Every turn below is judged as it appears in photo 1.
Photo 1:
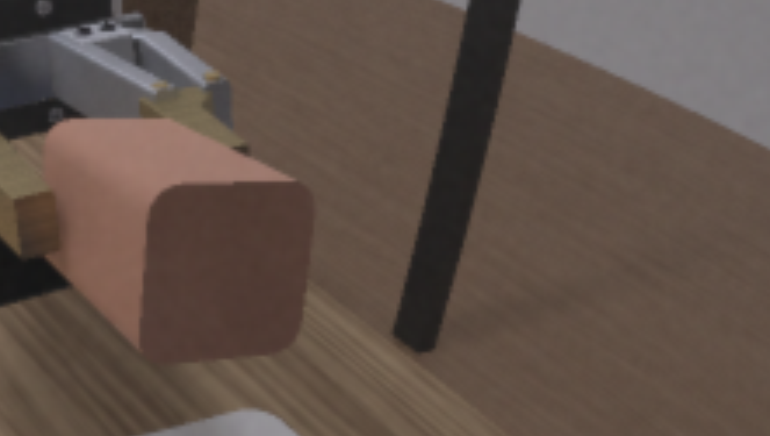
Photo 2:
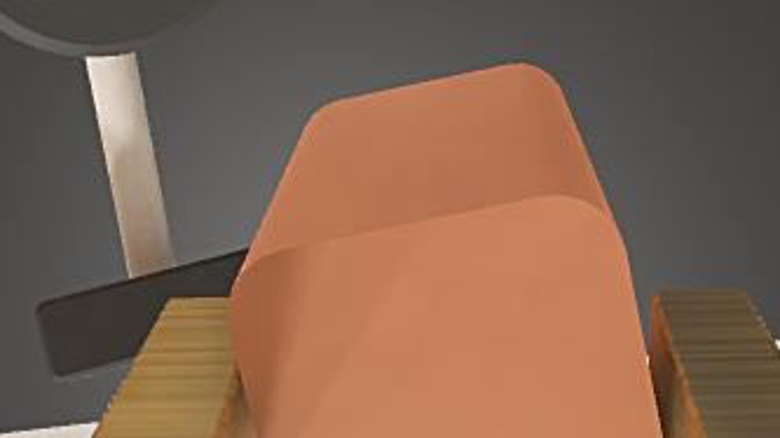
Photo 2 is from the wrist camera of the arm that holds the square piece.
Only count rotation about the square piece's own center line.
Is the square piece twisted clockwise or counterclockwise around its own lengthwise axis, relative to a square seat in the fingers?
Clockwise
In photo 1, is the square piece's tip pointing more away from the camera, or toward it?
Toward
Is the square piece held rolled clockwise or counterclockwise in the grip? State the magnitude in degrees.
11° clockwise
